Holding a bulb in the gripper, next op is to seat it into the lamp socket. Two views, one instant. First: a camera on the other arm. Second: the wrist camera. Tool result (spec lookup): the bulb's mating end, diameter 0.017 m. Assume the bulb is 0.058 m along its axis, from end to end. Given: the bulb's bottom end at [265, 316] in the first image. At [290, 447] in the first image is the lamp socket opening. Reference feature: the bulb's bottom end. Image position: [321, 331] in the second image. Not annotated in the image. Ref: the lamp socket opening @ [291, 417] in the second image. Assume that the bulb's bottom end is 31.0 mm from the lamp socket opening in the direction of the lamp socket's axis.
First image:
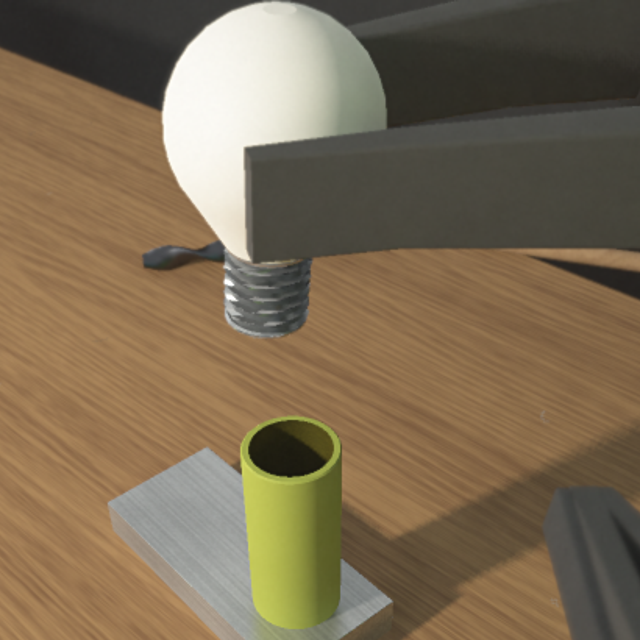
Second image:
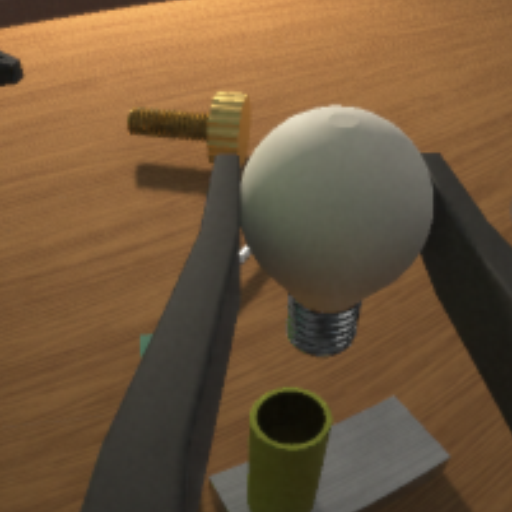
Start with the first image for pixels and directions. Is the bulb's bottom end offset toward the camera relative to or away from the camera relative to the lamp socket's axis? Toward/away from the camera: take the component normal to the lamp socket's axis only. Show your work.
The first image: lower end at [265, 316], lamp socket at [290, 447]
The second image: lower end at [321, 331], lamp socket at [291, 417]
Let g be the gap along the axis, d the offset away from the first image's camera, and s the offset to the right in the first image
s ≈ -3.9 mm
In the first image it looks 26.2 mm out along the axis: 0.75 g + 0.67 d + 0.01 s = 26.2
In the second image it looks 4.8 mm across the axis (right is positive): 1.0 d - 0.06 s = 4.8
Solving: g = 30.9 mm, d = 4.6 mm
=> Away

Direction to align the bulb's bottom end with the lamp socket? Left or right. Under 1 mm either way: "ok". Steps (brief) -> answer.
Lower end at [265, 316], lamp socket at [290, 447]
Gap along the axis ≈ 31.0 mm
Pushed straight in, it lands at [272, 434]
Its miss has a component of 18.2 px left
Scale that way ≈ 4.6 px/mm
Offset = 18.2 / 4.6 = 4.0 mm
=> Right

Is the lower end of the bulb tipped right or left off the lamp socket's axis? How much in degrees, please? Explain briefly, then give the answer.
Lower end at [265, 316]
50 mm back along its center line: [277, 59]
If it were straight, that would be at [252, 60]
The difference has a component of 25.2 px right
At about 6.14 px/mm, that's 25.2 / 6.14 = 4.1 mm
Its rear end leans asin(4.1 / 50) = 5° that way, so its lower end points left
=> Left, 5 deg

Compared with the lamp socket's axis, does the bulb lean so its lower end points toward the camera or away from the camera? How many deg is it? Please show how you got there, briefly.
If it were straight, the bulb would be seen about 56° from end-on
It's seen about 56° from end-on
Its rear end leans 56 - 56 = 0°
=> 0 deg

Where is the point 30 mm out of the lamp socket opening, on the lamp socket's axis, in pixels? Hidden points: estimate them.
[286, 333]

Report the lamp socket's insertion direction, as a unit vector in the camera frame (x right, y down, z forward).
[0.07, 0.73, 0.68]

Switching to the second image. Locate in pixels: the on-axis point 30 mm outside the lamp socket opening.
[299, 344]

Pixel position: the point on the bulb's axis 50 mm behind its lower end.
[340, 156]

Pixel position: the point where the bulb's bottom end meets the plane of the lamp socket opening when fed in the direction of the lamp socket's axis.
[310, 408]
